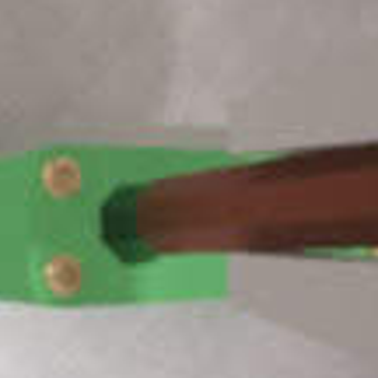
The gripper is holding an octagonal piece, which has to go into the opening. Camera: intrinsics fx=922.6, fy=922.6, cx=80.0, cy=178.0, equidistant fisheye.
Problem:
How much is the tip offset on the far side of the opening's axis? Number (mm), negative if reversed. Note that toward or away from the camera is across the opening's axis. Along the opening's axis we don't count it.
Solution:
0.0
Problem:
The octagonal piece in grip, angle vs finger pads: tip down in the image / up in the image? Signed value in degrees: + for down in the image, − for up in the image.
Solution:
3
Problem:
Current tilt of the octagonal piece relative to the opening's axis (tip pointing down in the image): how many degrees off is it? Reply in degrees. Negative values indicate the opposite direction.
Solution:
0
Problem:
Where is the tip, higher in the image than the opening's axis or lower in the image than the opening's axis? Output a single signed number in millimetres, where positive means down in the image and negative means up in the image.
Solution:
-0.6
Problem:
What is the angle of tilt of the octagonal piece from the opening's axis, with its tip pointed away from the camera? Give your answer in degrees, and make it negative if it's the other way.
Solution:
0
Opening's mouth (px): (137, 222)
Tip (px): (169, 216)
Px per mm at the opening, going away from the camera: 5.1
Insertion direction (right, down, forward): [-0.42, 0.08, 0.90]
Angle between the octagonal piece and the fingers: 4 degrees
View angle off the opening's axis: 29 degrees
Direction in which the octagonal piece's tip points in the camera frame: [-0.41, 0.09, 0.91]
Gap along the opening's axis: 10.9 mm
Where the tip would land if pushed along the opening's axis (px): (137, 219)
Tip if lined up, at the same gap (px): (170, 220)
